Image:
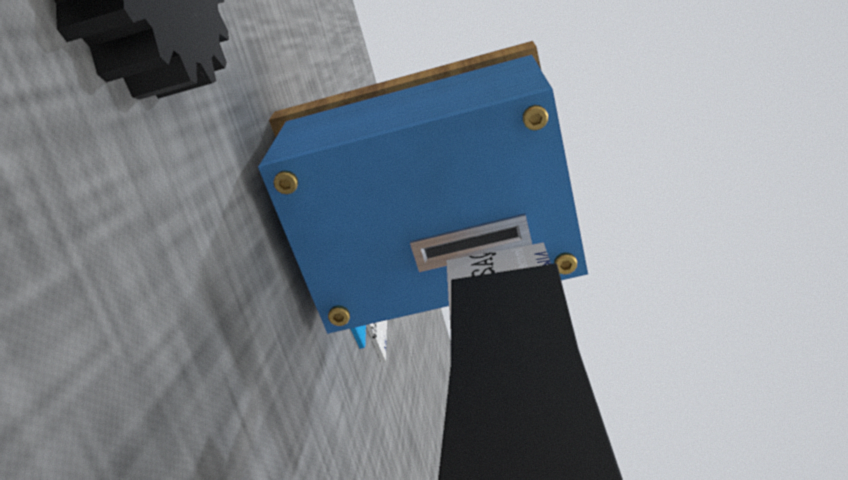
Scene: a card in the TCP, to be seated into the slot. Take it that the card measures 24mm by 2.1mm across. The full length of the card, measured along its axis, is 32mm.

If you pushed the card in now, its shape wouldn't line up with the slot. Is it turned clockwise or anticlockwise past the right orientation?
It's turned clockwise past it.

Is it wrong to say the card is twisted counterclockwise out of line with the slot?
Yes

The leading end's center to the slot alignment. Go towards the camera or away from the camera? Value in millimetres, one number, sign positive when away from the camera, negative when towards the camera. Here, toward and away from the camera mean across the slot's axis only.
2.5

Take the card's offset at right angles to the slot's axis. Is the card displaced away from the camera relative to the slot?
No

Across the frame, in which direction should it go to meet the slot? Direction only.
left

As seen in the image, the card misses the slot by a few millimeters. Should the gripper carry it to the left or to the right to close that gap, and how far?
To the left, 5.7 mm
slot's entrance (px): [471, 244]
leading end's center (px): [495, 254]
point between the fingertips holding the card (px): [509, 303]
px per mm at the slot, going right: 3.8
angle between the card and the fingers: 7 deg
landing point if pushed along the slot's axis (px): [491, 233]
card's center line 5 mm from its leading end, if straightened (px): [497, 265]
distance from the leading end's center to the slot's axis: 6.2 mm
